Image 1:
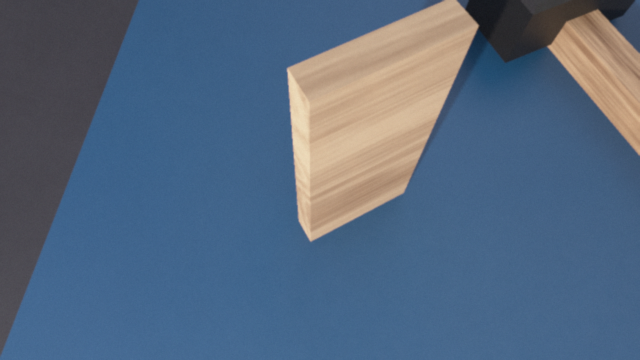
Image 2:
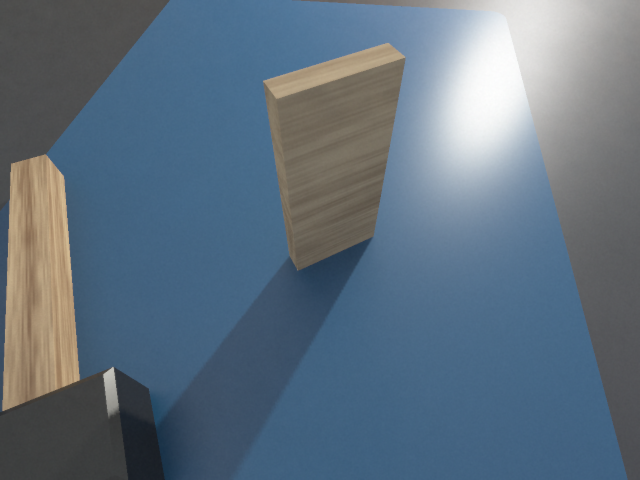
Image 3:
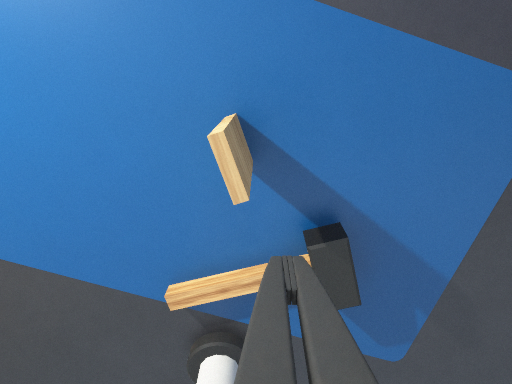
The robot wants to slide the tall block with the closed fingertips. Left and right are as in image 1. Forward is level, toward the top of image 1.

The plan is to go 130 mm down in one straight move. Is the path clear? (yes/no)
yes
